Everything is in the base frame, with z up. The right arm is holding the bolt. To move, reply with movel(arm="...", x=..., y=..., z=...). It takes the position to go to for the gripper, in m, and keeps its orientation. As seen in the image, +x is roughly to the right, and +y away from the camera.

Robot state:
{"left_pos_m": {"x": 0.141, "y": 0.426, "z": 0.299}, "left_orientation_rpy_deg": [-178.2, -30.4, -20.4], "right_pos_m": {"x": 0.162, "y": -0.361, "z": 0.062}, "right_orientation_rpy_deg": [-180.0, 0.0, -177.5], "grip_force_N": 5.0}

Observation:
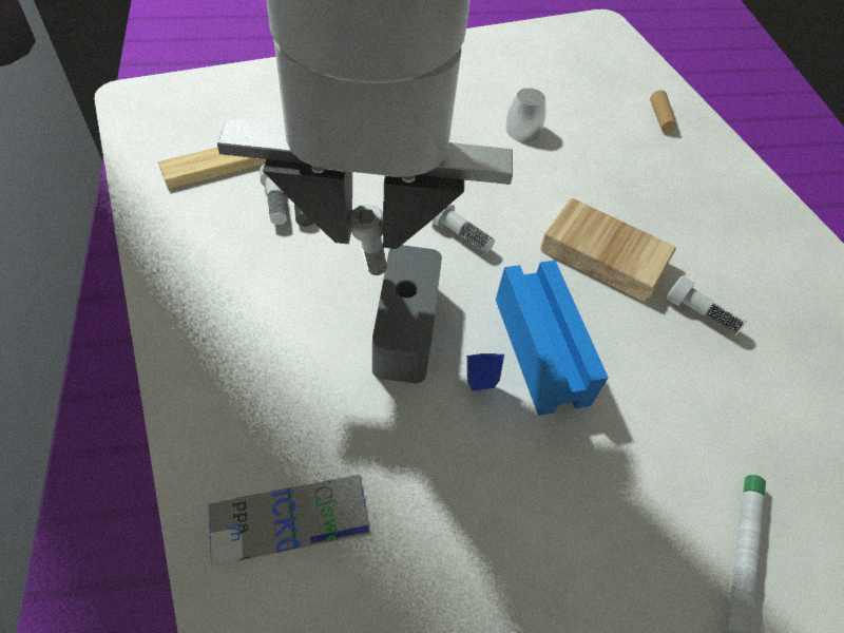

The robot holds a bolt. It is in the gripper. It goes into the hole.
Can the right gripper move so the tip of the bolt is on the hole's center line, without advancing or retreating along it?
movel(arm="right", x=0.178, y=-0.366, z=0.062)
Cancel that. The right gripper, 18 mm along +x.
movel(arm="right", x=0.180, y=-0.361, z=0.062)
